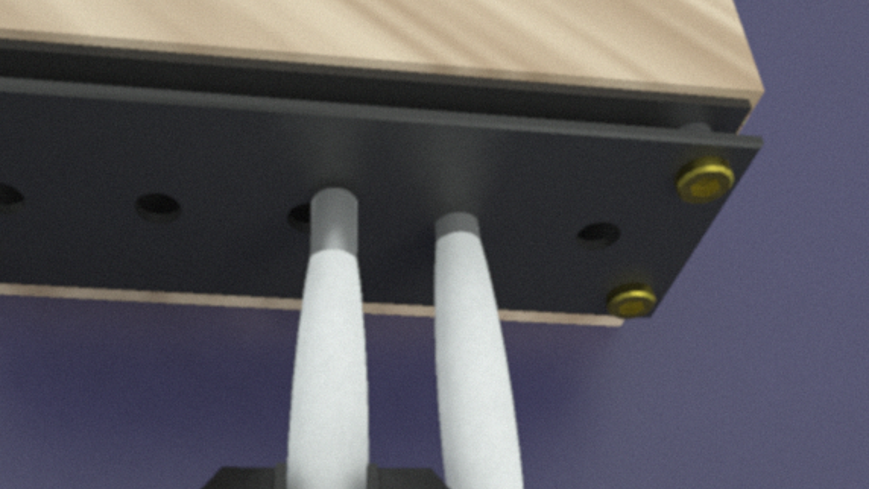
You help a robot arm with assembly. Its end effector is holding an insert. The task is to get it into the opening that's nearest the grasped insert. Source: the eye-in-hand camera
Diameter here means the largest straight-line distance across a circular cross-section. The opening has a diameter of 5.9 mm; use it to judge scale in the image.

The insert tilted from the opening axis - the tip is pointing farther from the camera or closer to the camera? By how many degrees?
2° closer
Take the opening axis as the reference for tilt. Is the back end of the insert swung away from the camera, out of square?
Yes
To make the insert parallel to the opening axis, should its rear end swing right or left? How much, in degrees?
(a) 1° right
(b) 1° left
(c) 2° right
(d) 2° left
c
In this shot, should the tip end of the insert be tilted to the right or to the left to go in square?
It should be tilted to the left.
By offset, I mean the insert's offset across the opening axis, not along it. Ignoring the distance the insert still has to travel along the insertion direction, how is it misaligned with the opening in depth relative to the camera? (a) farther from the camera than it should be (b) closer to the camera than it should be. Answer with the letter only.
b
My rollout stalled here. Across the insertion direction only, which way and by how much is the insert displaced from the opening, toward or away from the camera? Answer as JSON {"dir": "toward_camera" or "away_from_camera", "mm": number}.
{"dir": "toward_camera", "mm": 3.9}
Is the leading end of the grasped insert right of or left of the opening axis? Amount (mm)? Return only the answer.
3.1 mm right
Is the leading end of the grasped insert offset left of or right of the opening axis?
right
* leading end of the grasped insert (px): [334, 201]
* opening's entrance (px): [310, 218]
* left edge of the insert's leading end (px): [312, 201]
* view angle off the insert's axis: 51°
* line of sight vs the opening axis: 49°
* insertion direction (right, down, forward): [-0.03, -0.84, 0.54]
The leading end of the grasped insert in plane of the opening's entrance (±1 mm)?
yes
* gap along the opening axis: 0.8 mm
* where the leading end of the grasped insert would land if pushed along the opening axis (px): [334, 197]
